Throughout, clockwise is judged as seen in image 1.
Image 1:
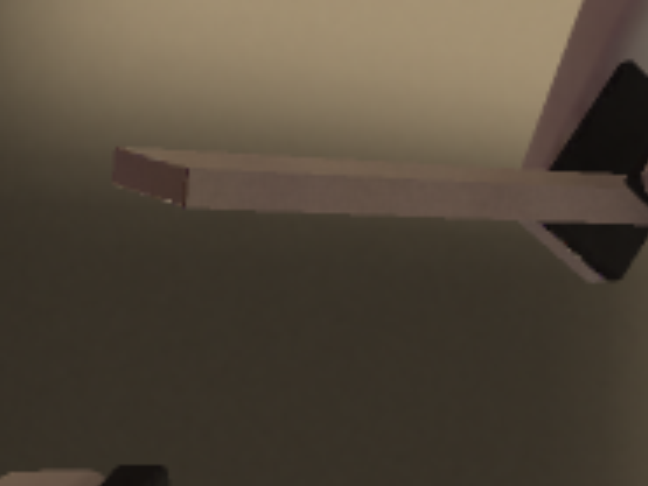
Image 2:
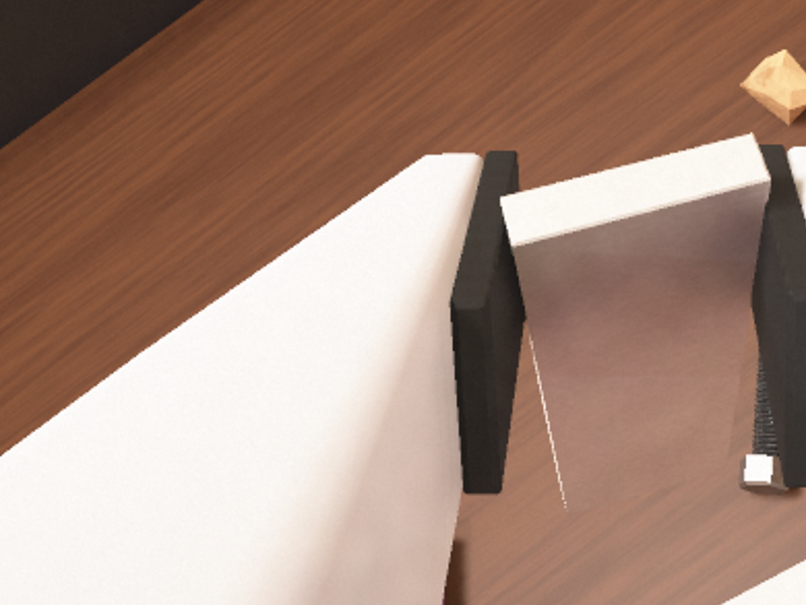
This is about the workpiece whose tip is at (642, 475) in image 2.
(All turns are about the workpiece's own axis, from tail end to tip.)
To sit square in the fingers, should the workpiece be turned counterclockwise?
yes

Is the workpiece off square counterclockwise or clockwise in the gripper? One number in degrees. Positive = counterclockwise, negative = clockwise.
-15
